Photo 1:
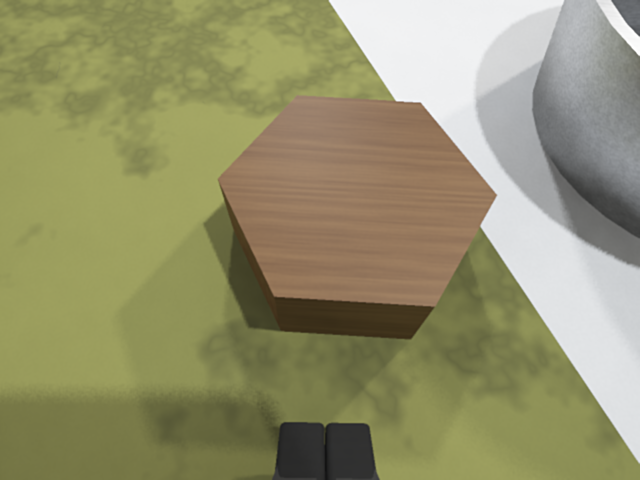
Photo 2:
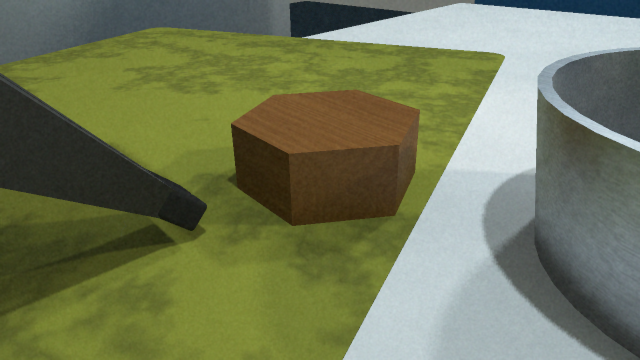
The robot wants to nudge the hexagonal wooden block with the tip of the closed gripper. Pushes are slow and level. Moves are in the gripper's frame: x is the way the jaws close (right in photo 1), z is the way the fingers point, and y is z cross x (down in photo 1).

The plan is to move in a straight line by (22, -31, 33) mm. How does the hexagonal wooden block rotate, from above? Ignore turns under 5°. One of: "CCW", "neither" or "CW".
CCW

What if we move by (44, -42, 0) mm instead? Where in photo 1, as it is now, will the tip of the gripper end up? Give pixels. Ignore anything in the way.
(567, 256)
